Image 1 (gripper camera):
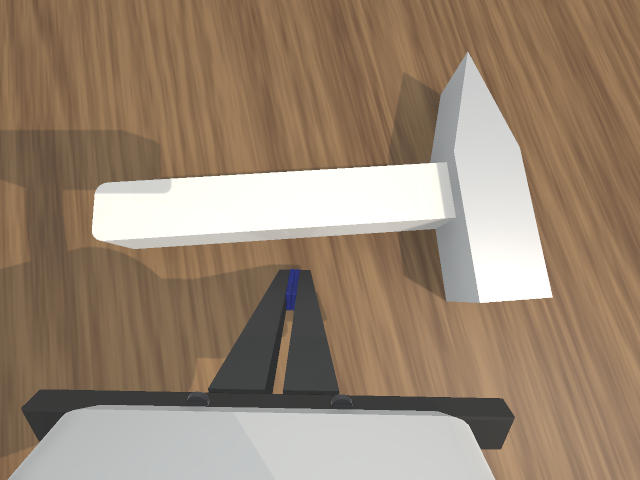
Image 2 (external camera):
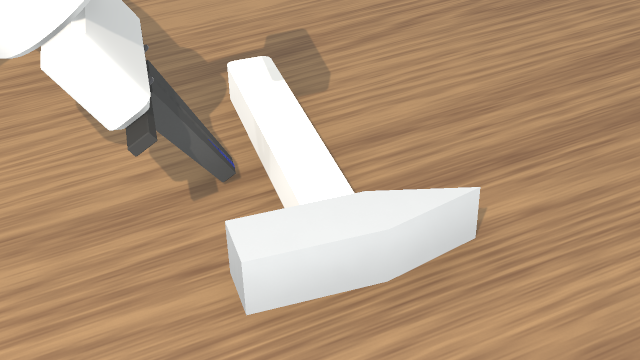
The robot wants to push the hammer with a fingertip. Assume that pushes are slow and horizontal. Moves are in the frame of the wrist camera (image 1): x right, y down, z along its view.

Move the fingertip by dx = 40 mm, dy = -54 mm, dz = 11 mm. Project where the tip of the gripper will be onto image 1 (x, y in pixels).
(372, 172)

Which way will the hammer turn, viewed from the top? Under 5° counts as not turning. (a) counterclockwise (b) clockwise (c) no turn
b
